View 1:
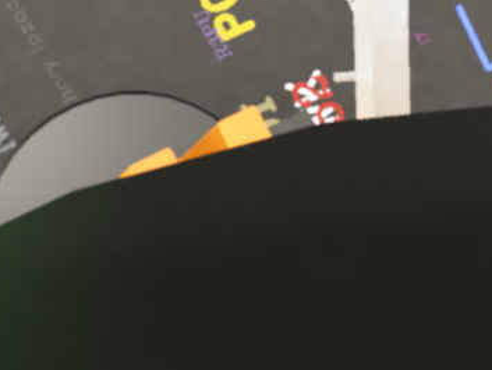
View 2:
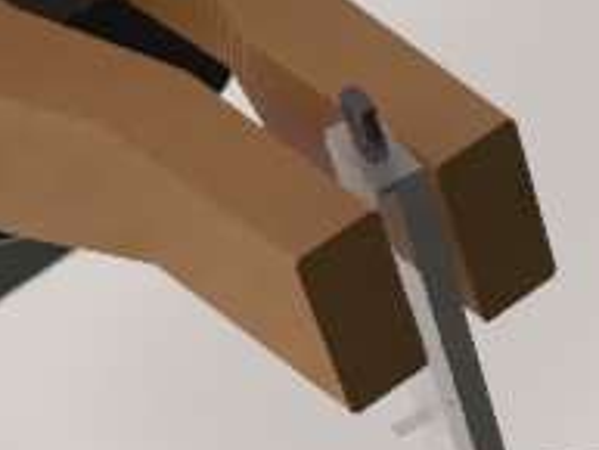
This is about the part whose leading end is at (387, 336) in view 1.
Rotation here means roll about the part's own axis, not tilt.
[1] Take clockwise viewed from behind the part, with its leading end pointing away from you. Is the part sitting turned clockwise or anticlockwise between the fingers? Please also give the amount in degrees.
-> Anticlockwise, 10°
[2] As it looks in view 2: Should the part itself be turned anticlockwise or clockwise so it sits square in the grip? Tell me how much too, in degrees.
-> Anticlockwise, 10°
